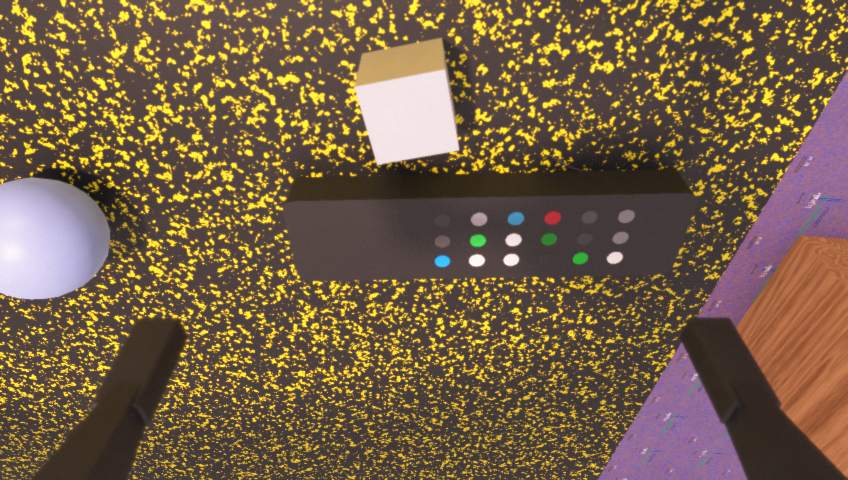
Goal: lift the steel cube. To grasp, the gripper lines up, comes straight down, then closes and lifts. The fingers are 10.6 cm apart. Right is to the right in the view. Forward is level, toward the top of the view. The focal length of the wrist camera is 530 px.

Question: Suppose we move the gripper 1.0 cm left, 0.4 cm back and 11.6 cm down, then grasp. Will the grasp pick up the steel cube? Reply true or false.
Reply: true

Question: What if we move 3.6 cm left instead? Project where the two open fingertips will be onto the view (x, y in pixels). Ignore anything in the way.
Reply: (12, 327) and (513, 326)

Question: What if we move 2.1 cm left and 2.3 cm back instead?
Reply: (122, 391) and (564, 390)

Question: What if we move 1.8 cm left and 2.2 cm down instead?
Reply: (139, 260) and (573, 260)
